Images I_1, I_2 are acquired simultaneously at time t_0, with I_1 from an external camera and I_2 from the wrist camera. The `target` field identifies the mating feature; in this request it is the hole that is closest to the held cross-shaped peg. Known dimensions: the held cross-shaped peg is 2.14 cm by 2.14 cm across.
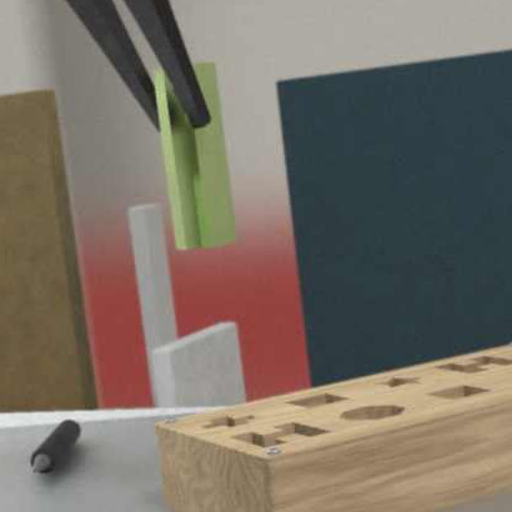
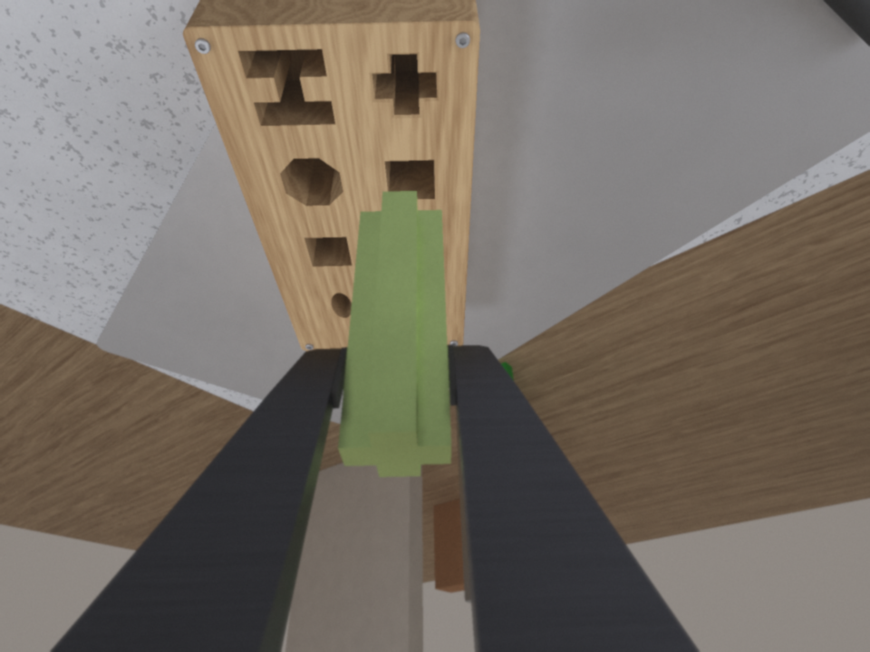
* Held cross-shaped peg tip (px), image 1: [207, 245]
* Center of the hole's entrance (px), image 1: [229, 420]
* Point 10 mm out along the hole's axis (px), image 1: [225, 395]
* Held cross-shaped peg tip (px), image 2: [402, 223]
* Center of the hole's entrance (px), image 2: [405, 87]
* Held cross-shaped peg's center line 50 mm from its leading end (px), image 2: [398, 383]
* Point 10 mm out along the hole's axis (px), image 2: [404, 103]
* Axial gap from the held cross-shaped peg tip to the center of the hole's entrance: 68 mm
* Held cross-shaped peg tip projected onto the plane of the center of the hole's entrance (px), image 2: [405, 87]
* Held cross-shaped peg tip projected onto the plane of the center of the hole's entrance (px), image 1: [228, 420]

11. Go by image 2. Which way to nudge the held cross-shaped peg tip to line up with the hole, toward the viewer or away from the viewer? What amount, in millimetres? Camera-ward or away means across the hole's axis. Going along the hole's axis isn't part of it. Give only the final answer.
0 mm

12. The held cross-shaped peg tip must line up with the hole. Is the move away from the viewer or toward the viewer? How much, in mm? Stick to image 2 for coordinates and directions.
0 mm
